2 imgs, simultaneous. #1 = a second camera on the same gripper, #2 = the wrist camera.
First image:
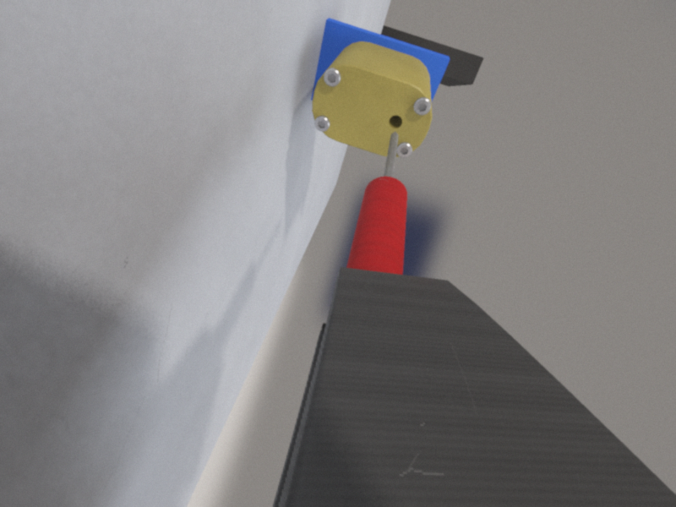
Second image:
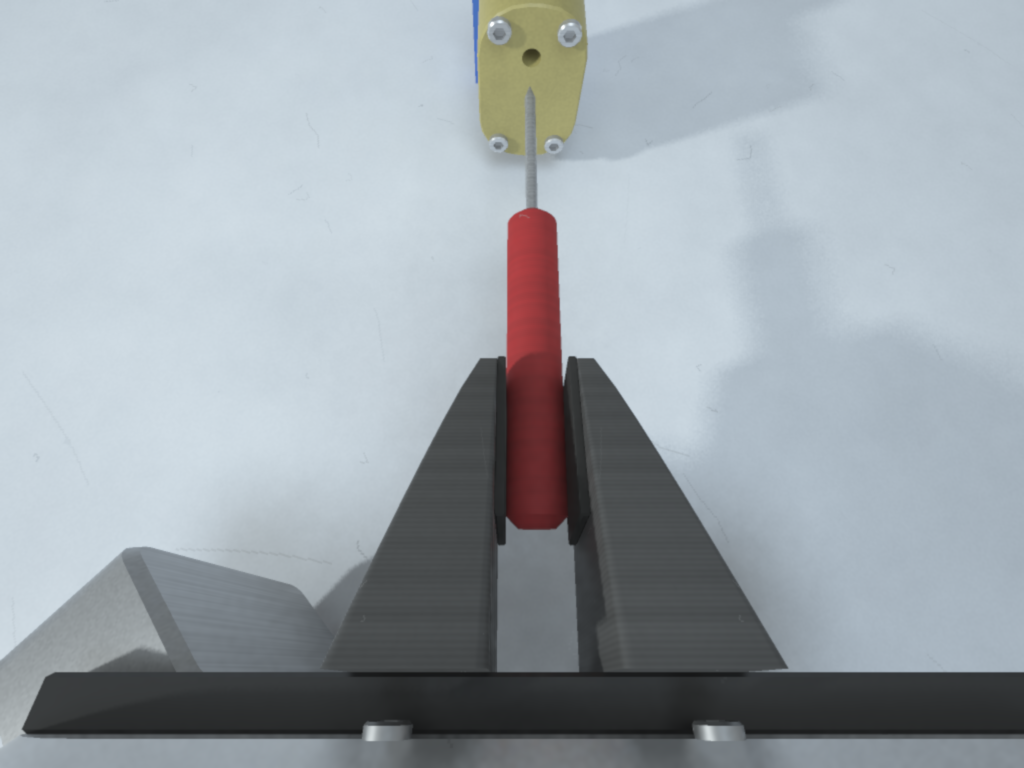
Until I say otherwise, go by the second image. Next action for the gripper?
It's lined up and straight, so guide it straight in.
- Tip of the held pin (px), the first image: [395, 131]
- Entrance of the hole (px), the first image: [395, 122]
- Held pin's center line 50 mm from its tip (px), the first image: [382, 217]
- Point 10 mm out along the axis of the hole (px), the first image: [393, 132]
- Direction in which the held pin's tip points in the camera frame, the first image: [0.19, -0.64, 0.75]
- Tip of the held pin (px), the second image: [529, 87]
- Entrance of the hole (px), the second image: [531, 58]
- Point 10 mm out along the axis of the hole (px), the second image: [532, 87]
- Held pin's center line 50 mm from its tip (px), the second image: [532, 263]
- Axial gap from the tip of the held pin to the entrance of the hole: 10.3 mm
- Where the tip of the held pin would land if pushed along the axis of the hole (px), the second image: [529, 56]
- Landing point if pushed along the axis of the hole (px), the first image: [396, 120]
